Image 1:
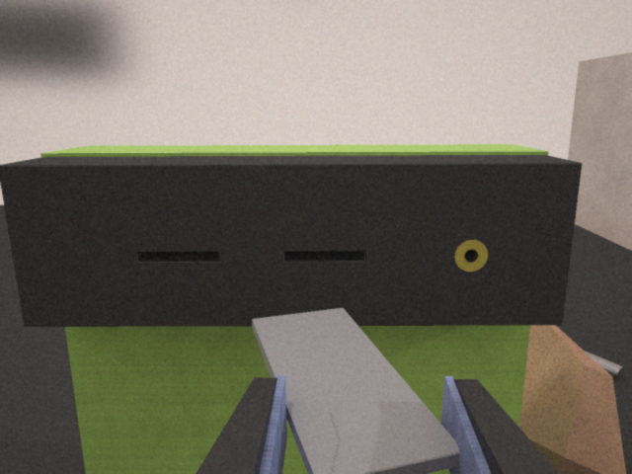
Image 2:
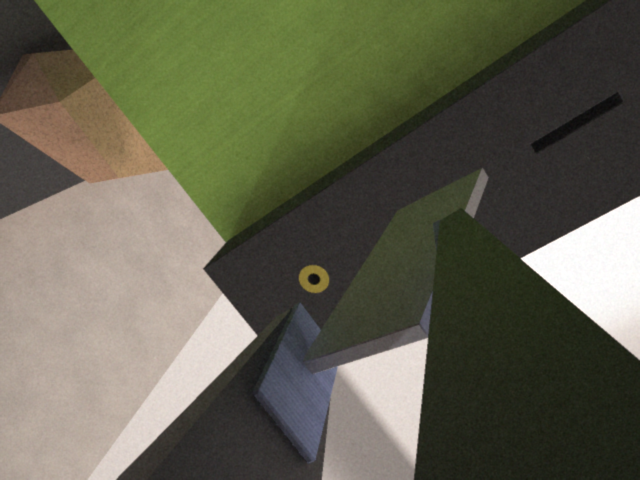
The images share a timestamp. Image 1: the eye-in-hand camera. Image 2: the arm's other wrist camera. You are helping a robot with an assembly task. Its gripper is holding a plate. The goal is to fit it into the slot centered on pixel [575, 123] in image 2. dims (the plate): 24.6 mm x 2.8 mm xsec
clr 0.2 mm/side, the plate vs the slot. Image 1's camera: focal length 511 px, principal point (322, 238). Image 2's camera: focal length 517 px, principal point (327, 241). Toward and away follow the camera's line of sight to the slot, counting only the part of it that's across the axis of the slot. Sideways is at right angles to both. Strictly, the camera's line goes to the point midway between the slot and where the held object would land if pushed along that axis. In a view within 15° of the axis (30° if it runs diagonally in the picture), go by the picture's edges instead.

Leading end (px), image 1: (298, 317)
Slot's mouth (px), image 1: (178, 256)
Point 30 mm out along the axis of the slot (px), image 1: (145, 291)
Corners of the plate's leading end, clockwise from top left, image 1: (251, 318), (342, 307), (342, 317), (252, 328)
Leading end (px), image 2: (440, 194)
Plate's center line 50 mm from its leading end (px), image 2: (379, 312)
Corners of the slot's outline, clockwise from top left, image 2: (530, 144), (618, 91), (623, 101), (536, 153)
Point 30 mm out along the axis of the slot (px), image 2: (616, 145)
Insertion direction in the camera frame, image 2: [0.15, -0.37, 0.92]
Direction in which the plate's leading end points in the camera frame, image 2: [0.39, -0.48, 0.79]
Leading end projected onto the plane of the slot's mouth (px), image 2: (436, 170)
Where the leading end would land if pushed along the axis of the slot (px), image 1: (302, 285)
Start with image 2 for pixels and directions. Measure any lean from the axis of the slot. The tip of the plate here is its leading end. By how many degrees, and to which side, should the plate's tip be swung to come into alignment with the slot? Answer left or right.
14 degrees, left
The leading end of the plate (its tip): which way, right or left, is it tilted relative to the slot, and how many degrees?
Right, 14°
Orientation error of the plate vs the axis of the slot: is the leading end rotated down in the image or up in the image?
Up
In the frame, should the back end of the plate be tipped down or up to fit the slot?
up
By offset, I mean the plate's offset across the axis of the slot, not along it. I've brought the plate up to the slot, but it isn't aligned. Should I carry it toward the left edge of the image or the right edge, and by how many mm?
The right edge, 36.4 mm
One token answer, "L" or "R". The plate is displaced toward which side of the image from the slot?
L
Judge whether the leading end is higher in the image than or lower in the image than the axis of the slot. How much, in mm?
Lower, 14.4 mm
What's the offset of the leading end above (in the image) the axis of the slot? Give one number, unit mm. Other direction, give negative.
-14.4
